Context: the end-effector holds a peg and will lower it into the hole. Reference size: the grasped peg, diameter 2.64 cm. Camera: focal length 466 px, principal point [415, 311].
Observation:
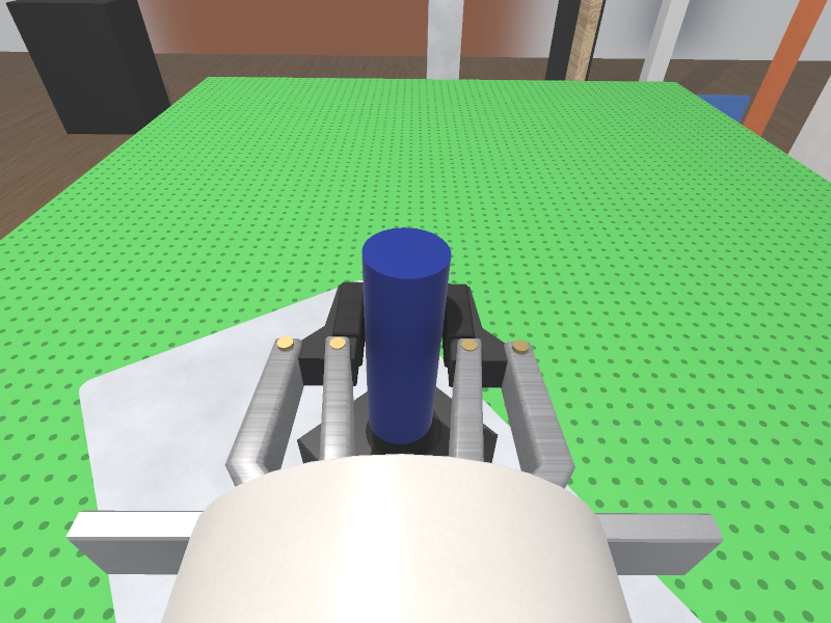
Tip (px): [400, 416]
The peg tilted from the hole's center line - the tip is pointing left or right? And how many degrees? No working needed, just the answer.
Left, 2 degrees
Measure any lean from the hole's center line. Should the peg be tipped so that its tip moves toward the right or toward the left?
Its tip should move toward the right.
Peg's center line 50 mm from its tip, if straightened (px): [398, 326]
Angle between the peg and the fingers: 90 degrees
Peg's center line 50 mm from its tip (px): [403, 328]
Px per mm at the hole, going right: 2.4
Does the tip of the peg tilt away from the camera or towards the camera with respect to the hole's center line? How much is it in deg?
Away, 1 degree
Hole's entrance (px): [404, 429]
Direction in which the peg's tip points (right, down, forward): [-0.04, 0.74, 0.67]
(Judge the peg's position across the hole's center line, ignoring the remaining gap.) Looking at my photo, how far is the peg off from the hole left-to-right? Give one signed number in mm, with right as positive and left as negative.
-1 mm
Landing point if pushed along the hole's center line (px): [400, 422]
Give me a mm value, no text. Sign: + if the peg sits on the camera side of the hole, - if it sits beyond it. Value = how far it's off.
-3
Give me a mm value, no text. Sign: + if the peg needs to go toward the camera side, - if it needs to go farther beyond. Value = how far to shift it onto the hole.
3
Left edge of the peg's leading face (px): [368, 416]
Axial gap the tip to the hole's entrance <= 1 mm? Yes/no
No
